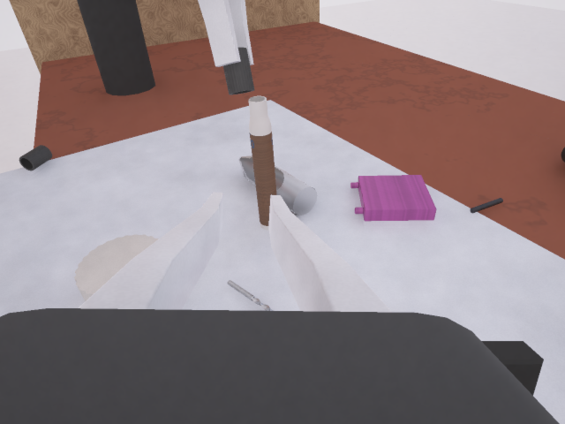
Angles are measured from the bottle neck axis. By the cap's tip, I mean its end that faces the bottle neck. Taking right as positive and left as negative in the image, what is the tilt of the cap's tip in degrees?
5°
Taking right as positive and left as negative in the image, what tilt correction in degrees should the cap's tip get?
-5°
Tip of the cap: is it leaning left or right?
Right.
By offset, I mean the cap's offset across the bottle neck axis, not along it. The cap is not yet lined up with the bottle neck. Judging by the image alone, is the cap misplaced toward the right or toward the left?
Toward the left
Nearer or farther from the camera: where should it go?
nearer
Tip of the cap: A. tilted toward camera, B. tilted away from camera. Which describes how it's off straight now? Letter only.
A
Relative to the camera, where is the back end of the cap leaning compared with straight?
Away from the camera
